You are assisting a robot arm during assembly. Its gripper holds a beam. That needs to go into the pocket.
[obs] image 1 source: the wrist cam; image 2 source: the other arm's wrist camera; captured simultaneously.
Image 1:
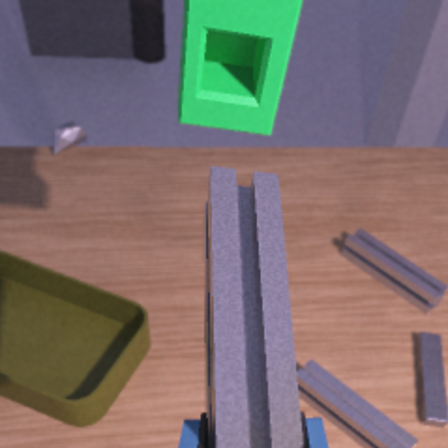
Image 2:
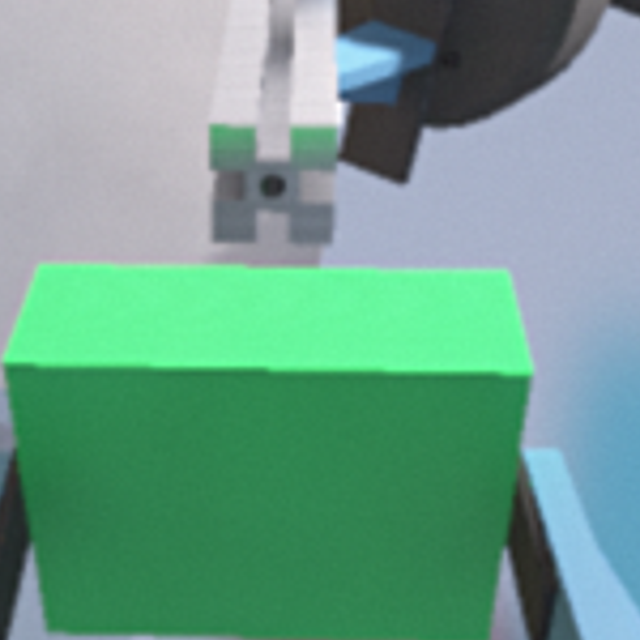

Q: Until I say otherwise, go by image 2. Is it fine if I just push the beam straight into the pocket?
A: Yes. It's lined up and straight, so guide it straight in.
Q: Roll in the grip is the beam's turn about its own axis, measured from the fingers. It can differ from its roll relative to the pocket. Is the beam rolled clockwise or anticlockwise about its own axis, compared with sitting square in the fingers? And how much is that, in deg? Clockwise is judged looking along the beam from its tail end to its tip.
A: Clockwise, 11 degrees
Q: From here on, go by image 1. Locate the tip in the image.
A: (239, 197)
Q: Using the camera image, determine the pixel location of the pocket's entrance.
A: (232, 69)
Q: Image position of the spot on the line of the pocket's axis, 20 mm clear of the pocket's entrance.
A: (234, 106)
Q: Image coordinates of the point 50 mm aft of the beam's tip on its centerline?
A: (245, 333)
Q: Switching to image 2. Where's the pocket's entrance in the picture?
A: (257, 407)
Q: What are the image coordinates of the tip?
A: (272, 186)
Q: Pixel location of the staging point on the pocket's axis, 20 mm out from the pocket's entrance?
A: (263, 322)
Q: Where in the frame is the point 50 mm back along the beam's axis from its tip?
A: (280, 76)
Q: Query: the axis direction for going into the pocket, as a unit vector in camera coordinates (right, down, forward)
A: [-0.03, 0.63, -0.77]
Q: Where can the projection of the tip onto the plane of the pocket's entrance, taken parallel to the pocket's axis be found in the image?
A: (256, 406)
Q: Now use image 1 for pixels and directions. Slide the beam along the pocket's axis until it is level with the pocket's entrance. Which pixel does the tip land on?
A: (232, 69)
